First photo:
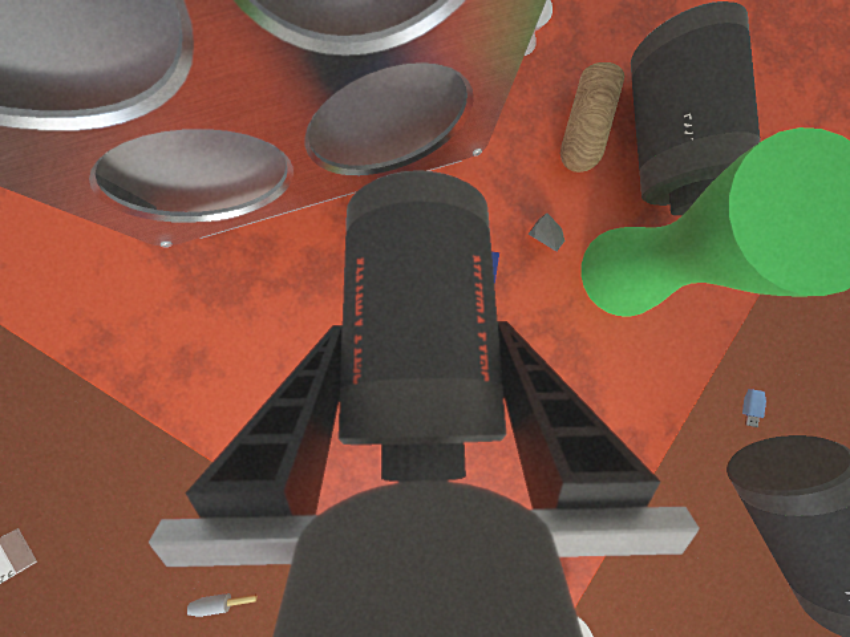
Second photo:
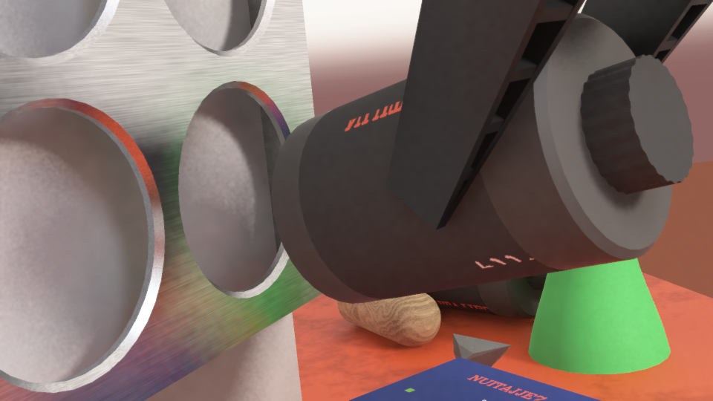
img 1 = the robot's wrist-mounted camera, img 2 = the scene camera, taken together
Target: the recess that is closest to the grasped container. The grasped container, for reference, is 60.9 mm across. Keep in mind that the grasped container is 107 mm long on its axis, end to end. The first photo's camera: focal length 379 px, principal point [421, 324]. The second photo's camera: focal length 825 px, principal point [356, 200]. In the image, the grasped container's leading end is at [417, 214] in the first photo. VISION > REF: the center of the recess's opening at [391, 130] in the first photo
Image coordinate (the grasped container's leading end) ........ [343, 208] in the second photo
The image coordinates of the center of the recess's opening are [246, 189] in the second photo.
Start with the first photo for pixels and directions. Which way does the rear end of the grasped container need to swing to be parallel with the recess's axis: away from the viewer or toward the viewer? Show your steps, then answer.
If it were straight, the grasped container would be seen about 72° from end-on
It's seen about 57° from end-on
Its rear end leans 72 - 57 = 15° toward the viewer, so its leading end points away from the viewer
Answer: away

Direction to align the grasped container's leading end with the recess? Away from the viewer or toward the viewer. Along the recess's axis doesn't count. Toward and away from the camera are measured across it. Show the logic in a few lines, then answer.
The first photo: leading end at [417, 214], recess at [391, 130]
The second photo: leading end at [343, 208], recess at [246, 189]
Let g be the gap along the axis, d the offset away from the first photo's camera, and s the offset to the right in the first photo
s ≈ -0.2 mm
In the first photo it looks 34.2 mm out along the axis: 0.87 g + 0.49 d = 34.2
In the second photo it looks 7.1 mm across the axis (down is positive): 0.96 d - 0.28 s = 7.1
Solving: g = 35.2 mm, d = 7.3 mm
Answer: toward

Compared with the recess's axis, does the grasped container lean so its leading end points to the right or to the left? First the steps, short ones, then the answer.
Leading end at [417, 214]
50 mm back along its center line: [419, 323]
If it were straight, that would be at [452, 322]
The difference has a component of 29.9 px to the left
At about 2.4 px/mm, that's 29.9 / 2.4 = 12.5 mm
Its rear end leans asin(12.5 / 50) = 14° that way, so its leading end points to the right
Answer: right
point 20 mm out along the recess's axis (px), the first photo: [405, 174]
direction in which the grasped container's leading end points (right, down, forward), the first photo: [-0.02, -0.96, 0.28]
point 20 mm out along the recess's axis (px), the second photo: [298, 188]
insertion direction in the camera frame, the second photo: [-0.90, 0.02, 0.44]
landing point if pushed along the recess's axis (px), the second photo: [250, 210]
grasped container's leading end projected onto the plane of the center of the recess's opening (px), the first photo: [393, 139]

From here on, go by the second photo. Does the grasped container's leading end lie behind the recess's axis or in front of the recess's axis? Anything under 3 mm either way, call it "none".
none

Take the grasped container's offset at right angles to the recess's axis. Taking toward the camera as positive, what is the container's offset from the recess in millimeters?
-1.9 mm
